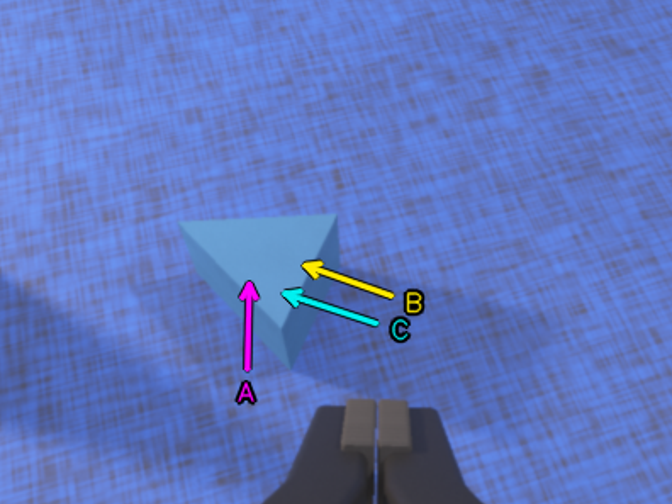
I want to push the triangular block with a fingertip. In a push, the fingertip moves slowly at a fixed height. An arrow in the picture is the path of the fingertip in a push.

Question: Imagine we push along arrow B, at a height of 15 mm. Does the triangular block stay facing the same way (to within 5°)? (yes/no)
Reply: no
